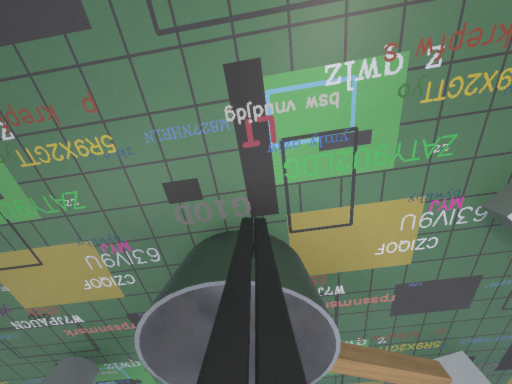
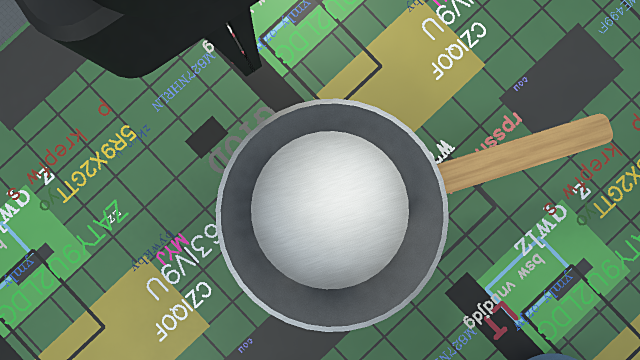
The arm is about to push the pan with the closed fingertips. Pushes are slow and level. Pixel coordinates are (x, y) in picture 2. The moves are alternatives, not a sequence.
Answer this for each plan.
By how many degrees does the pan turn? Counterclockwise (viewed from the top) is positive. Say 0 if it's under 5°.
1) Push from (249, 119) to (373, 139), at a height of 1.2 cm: -34
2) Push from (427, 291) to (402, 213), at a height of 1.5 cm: 18
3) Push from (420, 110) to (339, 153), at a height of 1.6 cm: 20
